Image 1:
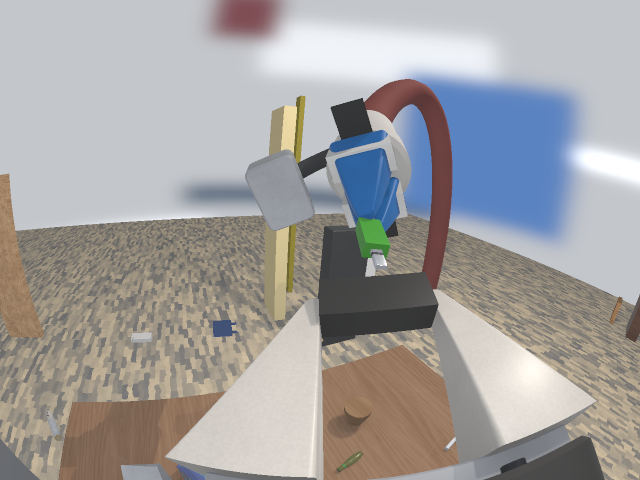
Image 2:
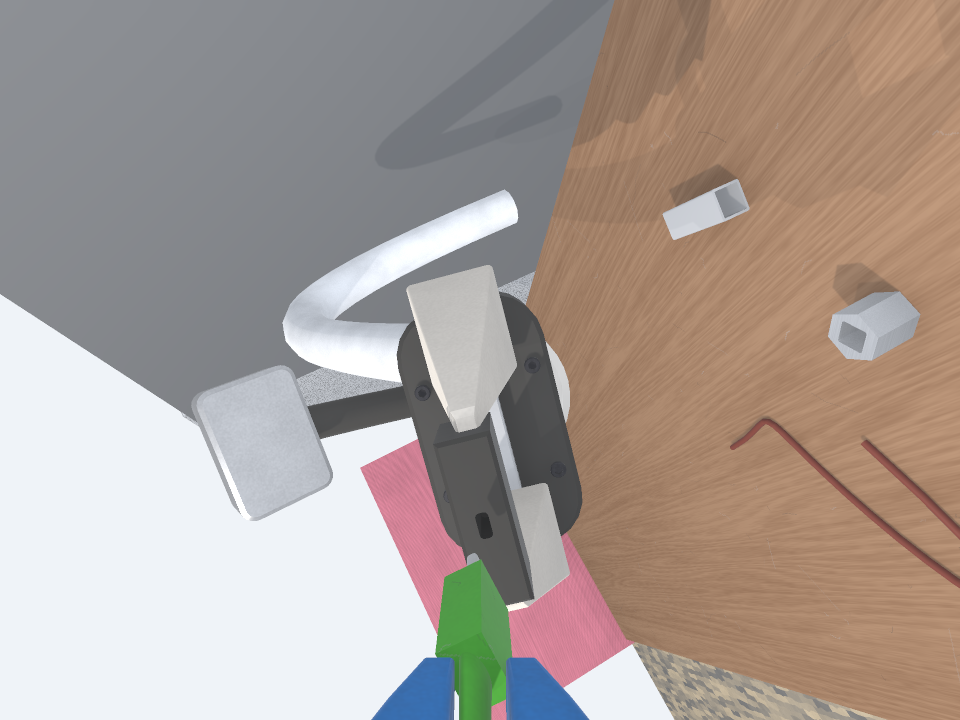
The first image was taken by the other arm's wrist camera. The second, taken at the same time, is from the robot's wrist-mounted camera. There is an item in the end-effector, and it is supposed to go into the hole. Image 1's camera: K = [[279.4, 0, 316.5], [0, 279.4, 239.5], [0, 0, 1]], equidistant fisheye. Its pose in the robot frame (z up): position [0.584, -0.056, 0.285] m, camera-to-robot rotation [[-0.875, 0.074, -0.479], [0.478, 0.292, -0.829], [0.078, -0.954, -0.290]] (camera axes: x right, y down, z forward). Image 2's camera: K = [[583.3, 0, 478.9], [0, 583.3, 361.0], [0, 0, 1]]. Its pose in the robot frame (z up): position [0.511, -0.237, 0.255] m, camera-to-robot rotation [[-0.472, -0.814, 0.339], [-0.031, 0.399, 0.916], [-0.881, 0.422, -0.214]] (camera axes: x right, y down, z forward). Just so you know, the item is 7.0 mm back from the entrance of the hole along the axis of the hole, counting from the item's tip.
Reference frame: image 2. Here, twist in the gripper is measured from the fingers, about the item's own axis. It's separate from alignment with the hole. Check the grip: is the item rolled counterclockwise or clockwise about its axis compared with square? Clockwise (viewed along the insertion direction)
counterclockwise
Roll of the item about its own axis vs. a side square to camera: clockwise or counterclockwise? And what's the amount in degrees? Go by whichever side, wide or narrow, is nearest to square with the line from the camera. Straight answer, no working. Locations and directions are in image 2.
counterclockwise, 28°
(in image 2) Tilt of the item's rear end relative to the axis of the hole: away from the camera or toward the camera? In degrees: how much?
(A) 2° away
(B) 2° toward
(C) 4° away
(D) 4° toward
B
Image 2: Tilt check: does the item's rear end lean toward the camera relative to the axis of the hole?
yes
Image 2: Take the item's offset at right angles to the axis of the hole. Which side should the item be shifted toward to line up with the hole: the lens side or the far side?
the lens side
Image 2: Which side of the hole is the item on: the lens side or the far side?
the far side
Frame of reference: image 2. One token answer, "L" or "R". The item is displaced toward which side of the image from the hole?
L
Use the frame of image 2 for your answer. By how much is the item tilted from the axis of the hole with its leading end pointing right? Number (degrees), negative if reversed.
-1
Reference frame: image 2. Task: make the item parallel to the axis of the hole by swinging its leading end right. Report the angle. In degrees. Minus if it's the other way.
1
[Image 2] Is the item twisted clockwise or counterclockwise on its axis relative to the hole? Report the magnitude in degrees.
counterclockwise, 12°
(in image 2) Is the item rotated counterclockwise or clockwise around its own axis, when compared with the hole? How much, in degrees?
counterclockwise, 12°
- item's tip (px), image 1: (381, 267)
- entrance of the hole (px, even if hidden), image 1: (372, 286)
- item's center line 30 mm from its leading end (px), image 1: (367, 226)
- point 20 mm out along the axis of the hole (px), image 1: (365, 252)
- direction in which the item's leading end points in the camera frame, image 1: [0.01, 0.53, -0.85]
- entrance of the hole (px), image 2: (484, 525)
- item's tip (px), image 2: (476, 564)
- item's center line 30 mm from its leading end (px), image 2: (475, 669)
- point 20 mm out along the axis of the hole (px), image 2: (482, 578)
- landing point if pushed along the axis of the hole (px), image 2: (477, 547)
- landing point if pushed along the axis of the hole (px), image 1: (384, 280)
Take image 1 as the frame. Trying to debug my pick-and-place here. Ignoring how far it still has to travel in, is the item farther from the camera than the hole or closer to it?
Closer
